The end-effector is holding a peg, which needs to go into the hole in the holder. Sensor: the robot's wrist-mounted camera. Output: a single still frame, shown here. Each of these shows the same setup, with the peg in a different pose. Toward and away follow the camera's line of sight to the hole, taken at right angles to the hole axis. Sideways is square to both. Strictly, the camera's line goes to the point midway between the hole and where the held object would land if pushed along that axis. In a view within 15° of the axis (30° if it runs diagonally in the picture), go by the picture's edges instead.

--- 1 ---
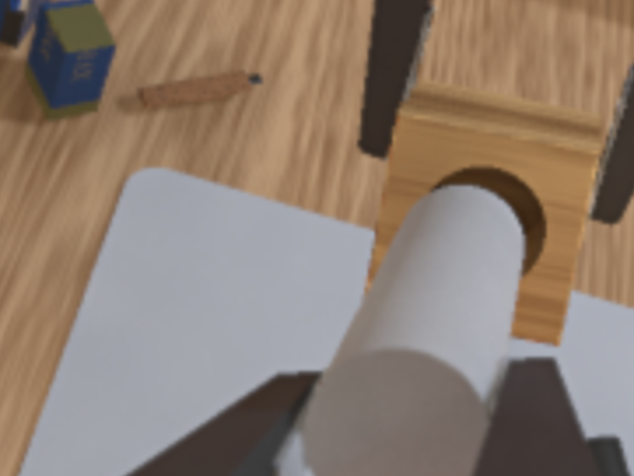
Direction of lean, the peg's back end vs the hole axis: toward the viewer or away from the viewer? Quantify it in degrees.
0°
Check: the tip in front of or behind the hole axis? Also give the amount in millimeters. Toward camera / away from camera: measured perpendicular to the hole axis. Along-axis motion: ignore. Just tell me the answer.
1 mm behind
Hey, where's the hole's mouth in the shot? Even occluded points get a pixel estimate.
[481, 229]
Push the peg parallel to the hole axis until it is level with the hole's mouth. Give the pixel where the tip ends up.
[466, 231]
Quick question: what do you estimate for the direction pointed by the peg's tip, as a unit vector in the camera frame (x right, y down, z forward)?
[-0.02, -0.14, 0.99]
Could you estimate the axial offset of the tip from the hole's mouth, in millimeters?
8

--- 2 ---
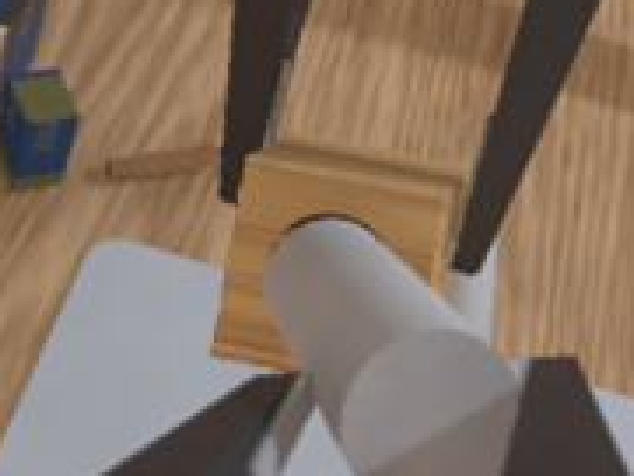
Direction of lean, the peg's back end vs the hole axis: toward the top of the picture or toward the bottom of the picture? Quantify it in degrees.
1° up
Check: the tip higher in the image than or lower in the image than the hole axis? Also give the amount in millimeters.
1 mm higher
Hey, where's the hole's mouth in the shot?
[329, 276]
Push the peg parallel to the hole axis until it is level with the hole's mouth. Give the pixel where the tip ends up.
[342, 266]
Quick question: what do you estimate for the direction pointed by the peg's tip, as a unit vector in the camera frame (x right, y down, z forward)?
[-0.34, -0.05, 0.94]
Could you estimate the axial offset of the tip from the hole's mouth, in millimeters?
9

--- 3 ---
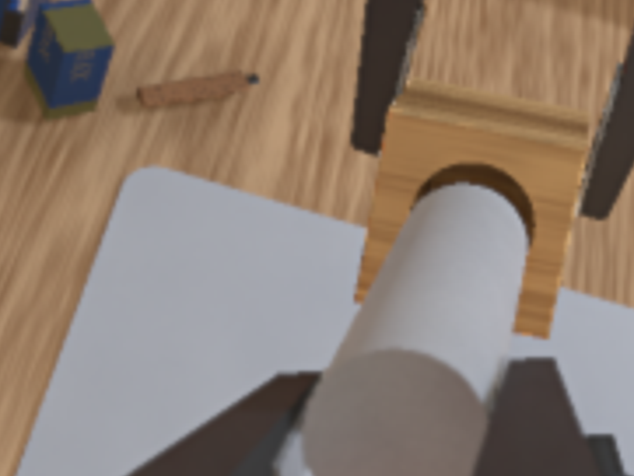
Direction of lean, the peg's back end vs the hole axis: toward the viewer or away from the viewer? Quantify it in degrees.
0°
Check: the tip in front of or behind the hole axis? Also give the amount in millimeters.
0 mm
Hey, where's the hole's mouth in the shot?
[471, 224]
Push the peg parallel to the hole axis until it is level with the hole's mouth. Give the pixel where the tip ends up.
[471, 224]
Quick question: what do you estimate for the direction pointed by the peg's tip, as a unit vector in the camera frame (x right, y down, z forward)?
[-0.01, -0.14, 0.99]
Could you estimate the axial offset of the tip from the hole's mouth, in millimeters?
11

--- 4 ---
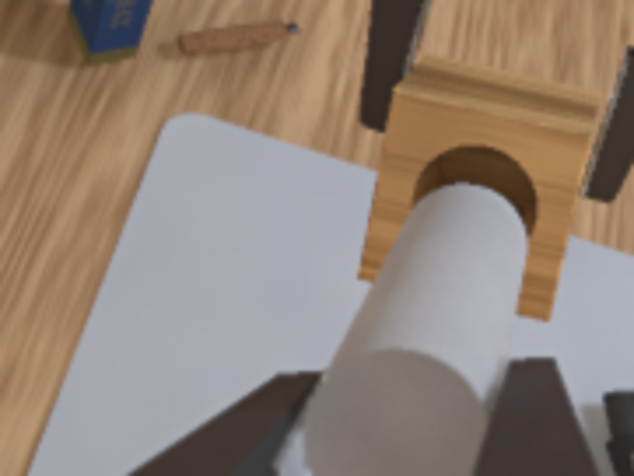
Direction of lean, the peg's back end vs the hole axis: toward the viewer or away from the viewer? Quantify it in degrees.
3° toward
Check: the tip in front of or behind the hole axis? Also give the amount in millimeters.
2 mm behind
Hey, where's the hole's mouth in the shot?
[474, 206]
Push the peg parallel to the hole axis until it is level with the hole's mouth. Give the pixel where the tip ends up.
[475, 219]
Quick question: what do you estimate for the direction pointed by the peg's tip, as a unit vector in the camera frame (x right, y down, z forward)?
[-0.01, -0.14, 0.99]
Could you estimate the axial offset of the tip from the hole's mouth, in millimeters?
12

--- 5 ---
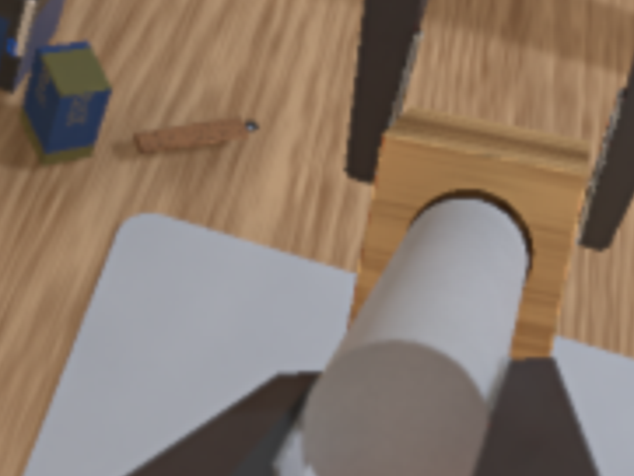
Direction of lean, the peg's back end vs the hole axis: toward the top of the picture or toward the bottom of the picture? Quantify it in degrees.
0°
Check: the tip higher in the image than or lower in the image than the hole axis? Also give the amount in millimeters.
0 mm
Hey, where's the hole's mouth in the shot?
[468, 252]
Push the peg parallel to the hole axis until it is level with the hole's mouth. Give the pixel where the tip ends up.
[467, 252]
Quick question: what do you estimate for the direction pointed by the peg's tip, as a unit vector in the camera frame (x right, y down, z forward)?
[-0.01, -0.10, 1.00]
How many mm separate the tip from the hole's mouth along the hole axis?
Unclear from nearly end-on: roughly 0 to 22 mm. A side view would help.

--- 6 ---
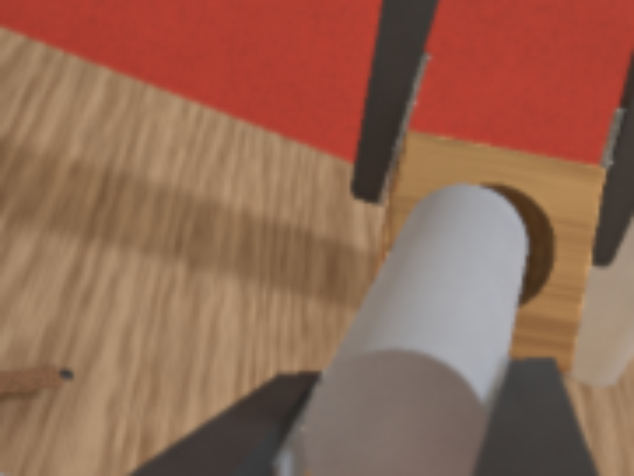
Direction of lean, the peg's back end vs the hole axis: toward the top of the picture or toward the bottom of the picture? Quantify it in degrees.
18° down
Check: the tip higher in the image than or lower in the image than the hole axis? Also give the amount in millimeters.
0 mm
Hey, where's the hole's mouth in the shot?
[491, 248]
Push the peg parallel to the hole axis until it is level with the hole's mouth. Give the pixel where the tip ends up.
[460, 247]
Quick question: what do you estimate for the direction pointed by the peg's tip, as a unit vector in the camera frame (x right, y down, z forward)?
[-0.01, -0.14, 0.99]
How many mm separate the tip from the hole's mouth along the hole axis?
Unclear from nearly end-on: roughly 1 to 22 mm. A side view would help.

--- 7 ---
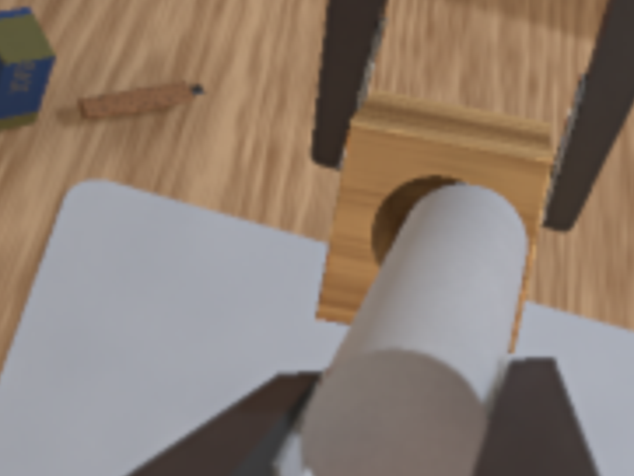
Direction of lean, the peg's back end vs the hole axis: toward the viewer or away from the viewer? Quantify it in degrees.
1° away
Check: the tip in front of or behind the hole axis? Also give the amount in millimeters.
2 mm in front
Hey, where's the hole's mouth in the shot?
[435, 238]
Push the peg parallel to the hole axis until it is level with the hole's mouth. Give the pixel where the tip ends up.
[467, 228]
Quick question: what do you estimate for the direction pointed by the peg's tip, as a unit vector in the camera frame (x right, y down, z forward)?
[-0.01, -0.14, 0.99]
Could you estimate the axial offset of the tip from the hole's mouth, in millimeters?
9

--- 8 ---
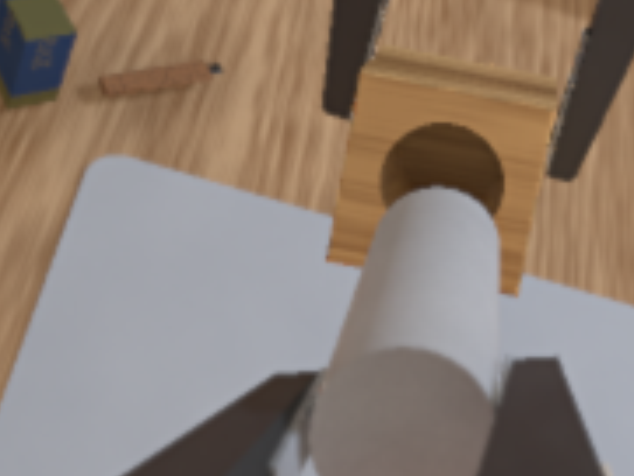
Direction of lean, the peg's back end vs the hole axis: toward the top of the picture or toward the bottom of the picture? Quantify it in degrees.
0°
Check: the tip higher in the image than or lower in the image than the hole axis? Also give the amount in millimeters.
5 mm lower
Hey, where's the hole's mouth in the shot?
[442, 183]
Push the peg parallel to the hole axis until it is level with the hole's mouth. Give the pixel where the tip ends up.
[446, 218]
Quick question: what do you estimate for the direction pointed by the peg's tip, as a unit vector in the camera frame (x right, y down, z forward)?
[-0.08, -0.13, 0.99]
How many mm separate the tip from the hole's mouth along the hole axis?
Unclear from nearly end-on: roughly 12 to 34 mm. A side view would help.
